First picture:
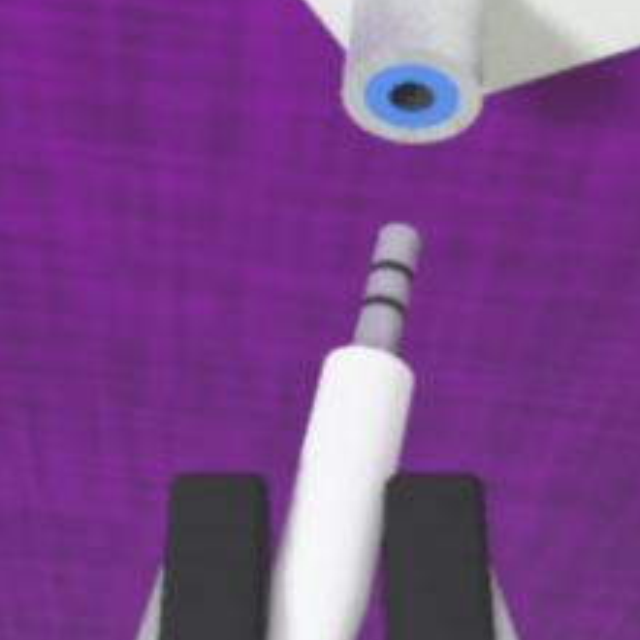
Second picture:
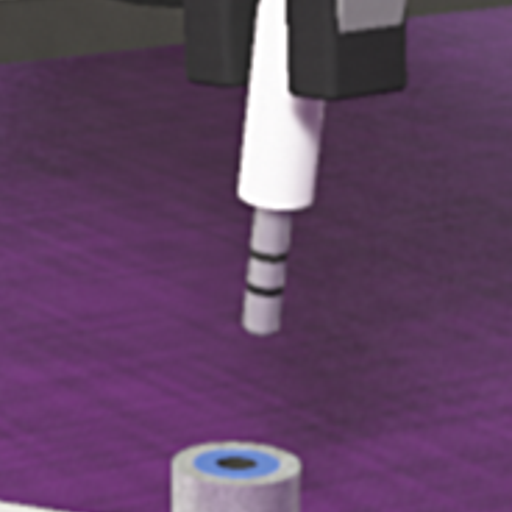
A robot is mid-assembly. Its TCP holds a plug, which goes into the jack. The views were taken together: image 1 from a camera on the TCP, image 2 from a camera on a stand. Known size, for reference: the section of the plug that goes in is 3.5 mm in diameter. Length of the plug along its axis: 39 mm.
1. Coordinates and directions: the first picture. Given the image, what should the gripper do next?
Tilt the plug's tail end 7° right, pivoting on its tip. Shift the plug 2 mm toward the camera. Then slide it straight in.
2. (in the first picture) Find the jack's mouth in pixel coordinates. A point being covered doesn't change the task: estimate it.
(411, 97)
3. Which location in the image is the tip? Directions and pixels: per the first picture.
(401, 232)
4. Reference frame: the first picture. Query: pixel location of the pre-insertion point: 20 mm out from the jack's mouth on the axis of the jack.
(398, 281)
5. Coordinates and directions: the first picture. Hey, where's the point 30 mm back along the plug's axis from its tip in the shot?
(325, 565)
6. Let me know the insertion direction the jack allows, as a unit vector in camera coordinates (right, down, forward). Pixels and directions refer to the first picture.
[0.10, -0.75, 0.66]
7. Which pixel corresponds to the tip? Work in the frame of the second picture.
(260, 330)
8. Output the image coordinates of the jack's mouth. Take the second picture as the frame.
(236, 463)
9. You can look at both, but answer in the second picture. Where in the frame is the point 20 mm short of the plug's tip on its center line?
(282, 136)
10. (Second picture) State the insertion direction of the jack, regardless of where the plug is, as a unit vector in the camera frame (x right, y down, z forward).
[0.00, 0.96, 0.29]
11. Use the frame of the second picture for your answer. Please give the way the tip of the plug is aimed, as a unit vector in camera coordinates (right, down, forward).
[-0.07, 0.92, 0.39]
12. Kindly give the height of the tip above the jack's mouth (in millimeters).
13 mm
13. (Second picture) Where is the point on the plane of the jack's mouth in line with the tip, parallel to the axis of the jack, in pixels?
(256, 459)
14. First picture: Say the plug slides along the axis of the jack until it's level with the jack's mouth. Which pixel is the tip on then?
(409, 115)
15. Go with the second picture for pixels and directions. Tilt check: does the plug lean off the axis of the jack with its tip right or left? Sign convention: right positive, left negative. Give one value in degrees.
-4
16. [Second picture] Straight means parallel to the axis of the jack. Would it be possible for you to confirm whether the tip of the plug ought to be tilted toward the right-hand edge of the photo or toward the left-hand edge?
It ought to be tilted toward the right-hand edge.
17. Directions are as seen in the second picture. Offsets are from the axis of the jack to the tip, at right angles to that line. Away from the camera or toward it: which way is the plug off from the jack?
away
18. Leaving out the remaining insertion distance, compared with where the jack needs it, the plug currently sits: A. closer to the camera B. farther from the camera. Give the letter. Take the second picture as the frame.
B
